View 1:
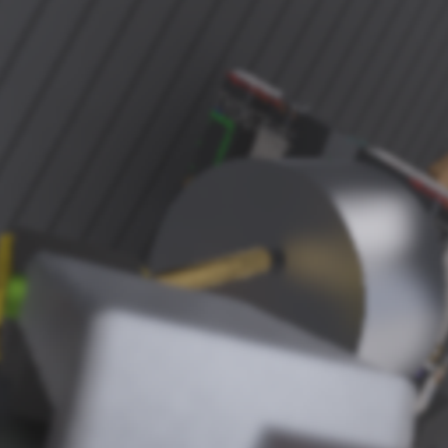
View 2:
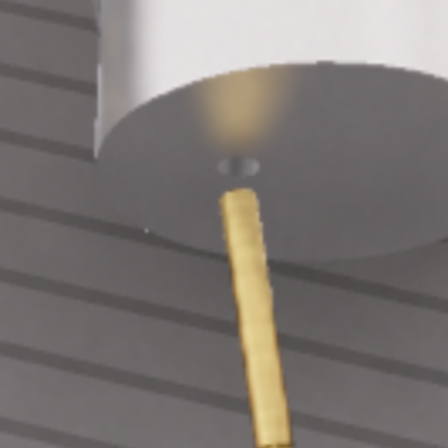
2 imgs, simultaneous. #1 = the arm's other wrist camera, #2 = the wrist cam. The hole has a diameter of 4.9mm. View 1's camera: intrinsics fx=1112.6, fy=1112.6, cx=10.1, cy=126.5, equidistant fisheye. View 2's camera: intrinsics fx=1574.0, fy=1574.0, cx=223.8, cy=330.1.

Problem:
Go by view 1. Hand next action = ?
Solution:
Swing the grasped cutter's tail end 6 deg up in the image and 4 deg towards the camera, pivoting on its leading end. Then guide it straight in.
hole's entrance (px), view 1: (274, 260)
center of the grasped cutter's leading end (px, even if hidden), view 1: (262, 259)
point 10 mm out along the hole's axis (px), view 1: (239, 263)
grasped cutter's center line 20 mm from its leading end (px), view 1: (182, 280)
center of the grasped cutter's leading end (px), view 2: (237, 195)
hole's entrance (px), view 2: (238, 167)
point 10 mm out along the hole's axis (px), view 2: (238, 247)
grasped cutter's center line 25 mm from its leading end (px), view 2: (268, 404)
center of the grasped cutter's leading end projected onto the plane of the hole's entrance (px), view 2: (237, 168)
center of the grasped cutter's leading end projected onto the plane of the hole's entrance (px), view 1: (273, 258)
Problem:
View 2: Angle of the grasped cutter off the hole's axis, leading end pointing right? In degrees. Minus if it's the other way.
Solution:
-7
